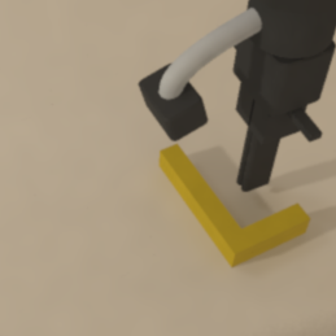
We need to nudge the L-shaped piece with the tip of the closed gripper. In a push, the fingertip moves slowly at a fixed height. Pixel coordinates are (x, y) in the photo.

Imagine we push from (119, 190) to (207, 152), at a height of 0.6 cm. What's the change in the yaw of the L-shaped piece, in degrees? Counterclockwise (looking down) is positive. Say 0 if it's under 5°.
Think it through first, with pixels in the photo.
In the photo, it goes mostly right.
The center of mass is at (225, 211).
The push's line passes above the center of mass.
Pushing right, above the center of mass, turns it clockwise.
Answer: -33
